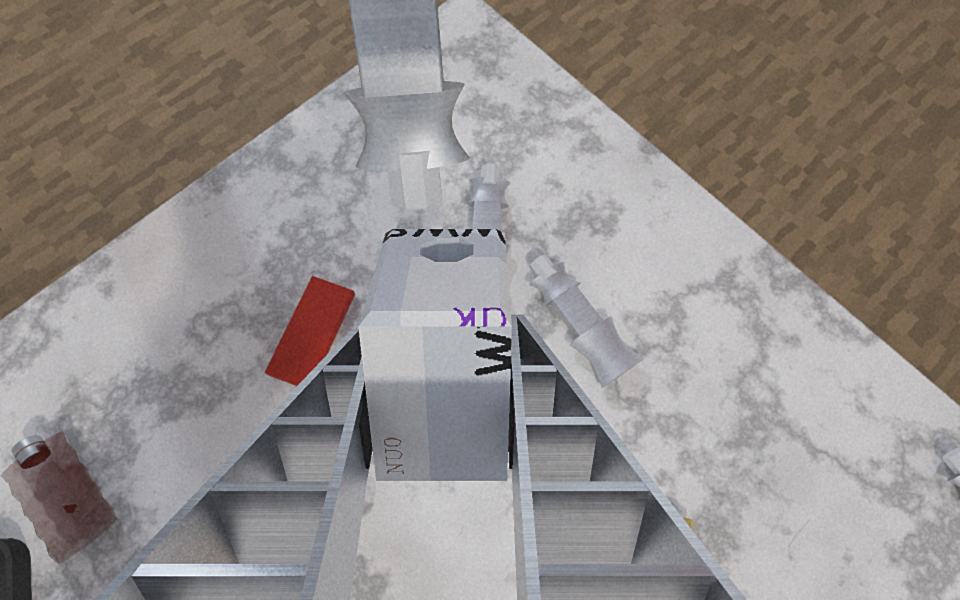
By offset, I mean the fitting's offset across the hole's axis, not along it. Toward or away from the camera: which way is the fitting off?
Away from the camera

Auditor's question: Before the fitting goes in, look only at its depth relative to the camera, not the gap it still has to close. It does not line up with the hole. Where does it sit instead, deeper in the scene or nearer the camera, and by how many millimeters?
Deeper in the scene, 7.4 mm

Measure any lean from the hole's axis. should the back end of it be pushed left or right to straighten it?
right

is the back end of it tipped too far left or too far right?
left

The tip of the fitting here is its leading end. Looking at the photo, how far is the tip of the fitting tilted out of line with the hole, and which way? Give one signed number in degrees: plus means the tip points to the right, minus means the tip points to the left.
3°

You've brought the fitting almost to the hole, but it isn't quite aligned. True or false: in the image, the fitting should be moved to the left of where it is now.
False

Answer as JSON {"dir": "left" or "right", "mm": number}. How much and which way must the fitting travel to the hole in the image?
{"dir": "right", "mm": 5.2}

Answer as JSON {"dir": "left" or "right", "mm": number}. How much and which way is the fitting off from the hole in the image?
{"dir": "left", "mm": 5.2}

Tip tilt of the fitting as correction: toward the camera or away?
As correction, the tip should be tilted 2° toward the camera.

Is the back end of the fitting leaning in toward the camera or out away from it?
toward

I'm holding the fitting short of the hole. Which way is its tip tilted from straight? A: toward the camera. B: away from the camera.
B
